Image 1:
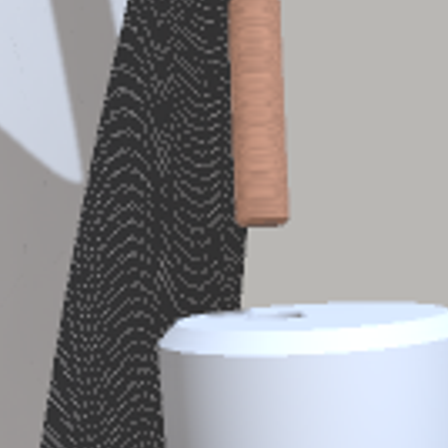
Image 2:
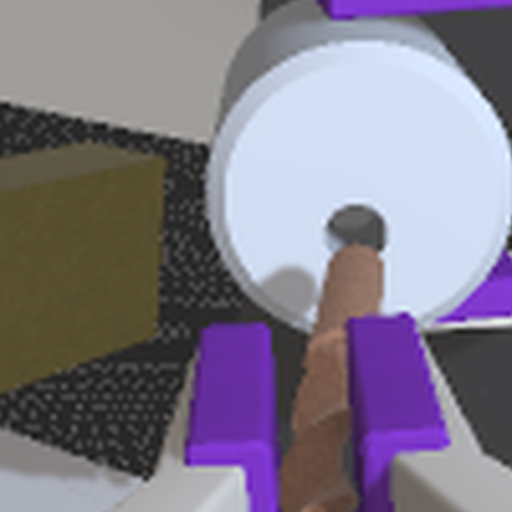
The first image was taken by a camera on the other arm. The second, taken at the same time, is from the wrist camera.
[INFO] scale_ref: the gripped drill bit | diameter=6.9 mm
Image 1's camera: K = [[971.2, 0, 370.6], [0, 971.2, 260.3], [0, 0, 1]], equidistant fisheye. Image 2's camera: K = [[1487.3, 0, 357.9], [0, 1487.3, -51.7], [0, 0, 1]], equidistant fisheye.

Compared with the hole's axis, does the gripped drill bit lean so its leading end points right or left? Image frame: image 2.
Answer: Right
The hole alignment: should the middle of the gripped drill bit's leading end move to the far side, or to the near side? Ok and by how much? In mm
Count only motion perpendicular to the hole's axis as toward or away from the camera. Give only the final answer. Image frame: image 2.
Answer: Near side, 1.0 mm
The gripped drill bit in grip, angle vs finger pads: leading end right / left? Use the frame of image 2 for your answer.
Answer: Right
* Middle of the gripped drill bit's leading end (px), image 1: x=263, y=225
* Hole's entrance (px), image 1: x=276, y=316
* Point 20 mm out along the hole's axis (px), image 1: x=268, y=158
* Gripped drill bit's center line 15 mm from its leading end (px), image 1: x=258, y=110
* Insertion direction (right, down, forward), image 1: [0.05, 1.00, 0.04]
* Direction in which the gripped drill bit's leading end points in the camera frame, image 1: [0.06, 1.00, -0.07]
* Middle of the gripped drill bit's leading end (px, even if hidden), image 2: x=356, y=270
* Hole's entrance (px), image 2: x=356, y=234
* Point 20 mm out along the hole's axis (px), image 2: x=366, y=282
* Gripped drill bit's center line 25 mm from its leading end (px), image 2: x=343, y=345
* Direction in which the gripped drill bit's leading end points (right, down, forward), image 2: [0.05, -0.09, 0.99]
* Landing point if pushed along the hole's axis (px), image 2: x=350, y=243
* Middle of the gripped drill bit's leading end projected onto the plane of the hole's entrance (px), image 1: x=267, y=316
